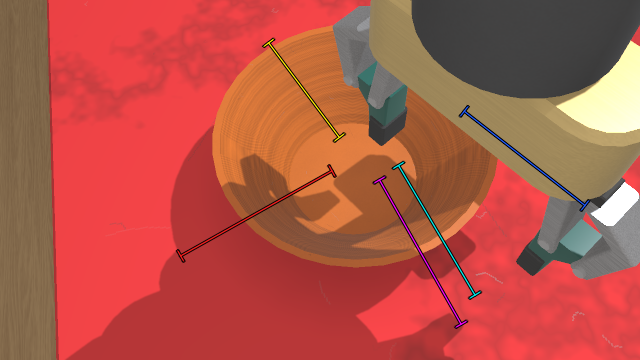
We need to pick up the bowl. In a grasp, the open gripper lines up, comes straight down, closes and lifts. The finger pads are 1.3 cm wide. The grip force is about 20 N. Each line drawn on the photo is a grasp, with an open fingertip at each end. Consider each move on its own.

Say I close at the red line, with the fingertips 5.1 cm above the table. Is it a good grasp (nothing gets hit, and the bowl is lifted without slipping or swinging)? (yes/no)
no

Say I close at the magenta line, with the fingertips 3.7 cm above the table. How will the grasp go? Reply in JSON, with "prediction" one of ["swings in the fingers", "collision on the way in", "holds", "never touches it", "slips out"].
{"prediction": "swings in the fingers"}
